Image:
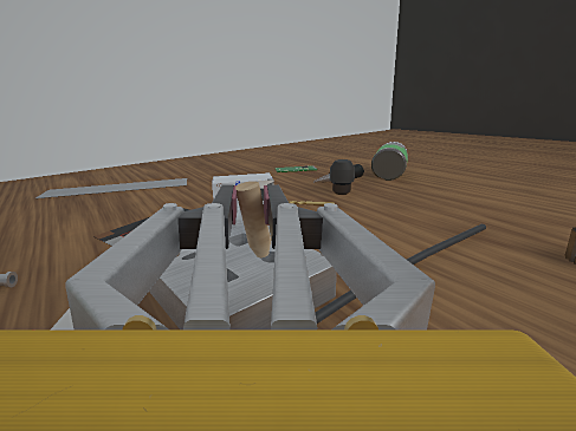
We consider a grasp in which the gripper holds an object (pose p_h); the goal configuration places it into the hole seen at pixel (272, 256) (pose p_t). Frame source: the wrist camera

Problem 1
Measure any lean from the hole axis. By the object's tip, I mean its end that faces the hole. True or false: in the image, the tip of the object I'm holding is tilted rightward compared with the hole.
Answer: True
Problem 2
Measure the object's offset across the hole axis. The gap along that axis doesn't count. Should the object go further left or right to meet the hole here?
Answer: right
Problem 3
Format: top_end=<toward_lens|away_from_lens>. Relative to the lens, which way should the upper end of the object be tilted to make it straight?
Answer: top_end=away_from_lens
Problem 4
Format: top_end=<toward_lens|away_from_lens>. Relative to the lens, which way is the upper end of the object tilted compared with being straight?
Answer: top_end=toward_lens
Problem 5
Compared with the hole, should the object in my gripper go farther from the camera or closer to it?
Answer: It should go farther from the camera.
